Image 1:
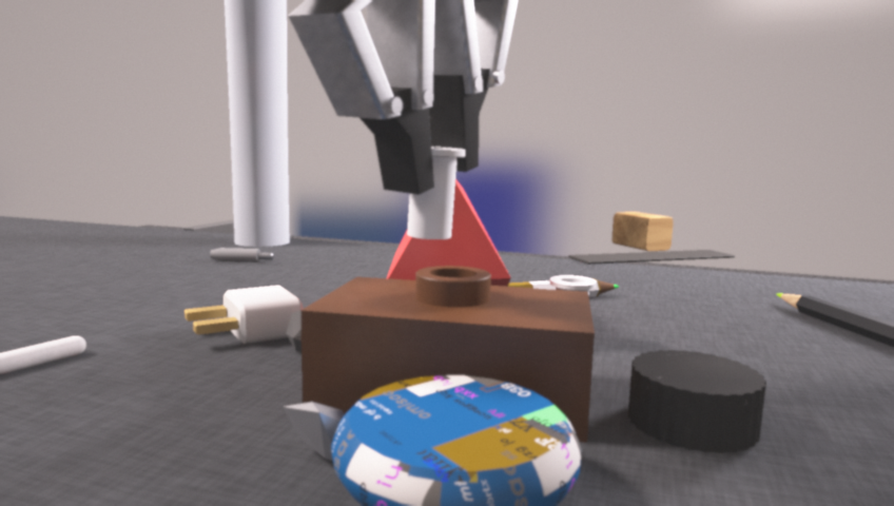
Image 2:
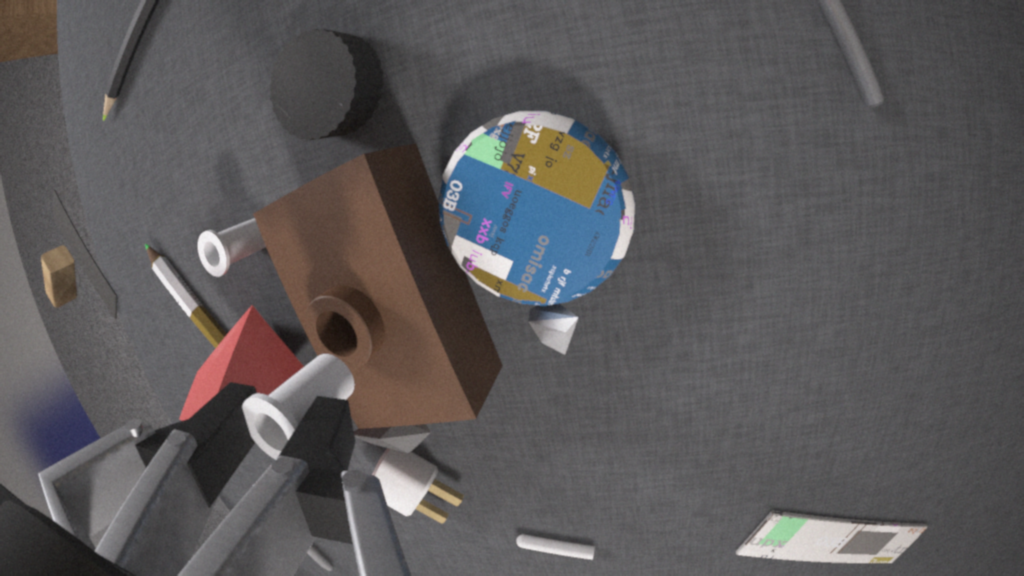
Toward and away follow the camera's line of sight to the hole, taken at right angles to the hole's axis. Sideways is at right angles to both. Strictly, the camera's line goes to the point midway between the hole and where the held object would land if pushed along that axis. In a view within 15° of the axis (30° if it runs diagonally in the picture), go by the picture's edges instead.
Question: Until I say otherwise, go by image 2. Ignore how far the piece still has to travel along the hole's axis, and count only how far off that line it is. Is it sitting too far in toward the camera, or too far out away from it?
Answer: Too far in toward the camera
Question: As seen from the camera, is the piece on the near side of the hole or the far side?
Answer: near
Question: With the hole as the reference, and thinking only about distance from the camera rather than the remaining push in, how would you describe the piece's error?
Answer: Closer to the camera than the target
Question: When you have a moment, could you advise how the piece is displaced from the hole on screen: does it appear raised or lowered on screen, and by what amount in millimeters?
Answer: Lowered, 8.9 mm
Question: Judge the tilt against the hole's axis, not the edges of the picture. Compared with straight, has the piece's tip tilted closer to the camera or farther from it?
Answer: Farther from the camera.
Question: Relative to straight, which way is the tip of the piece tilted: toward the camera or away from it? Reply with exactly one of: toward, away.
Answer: away
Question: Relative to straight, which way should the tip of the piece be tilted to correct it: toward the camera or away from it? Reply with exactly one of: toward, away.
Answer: toward
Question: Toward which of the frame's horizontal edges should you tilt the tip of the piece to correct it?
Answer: Toward the top edge
